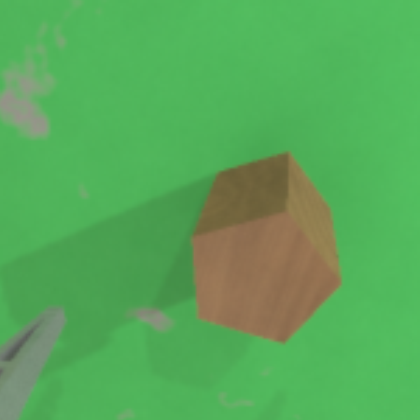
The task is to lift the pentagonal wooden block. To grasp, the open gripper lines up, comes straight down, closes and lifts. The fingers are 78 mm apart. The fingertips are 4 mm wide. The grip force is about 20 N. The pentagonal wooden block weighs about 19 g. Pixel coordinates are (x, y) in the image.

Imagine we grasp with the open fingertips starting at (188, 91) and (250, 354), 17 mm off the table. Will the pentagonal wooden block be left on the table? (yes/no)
no
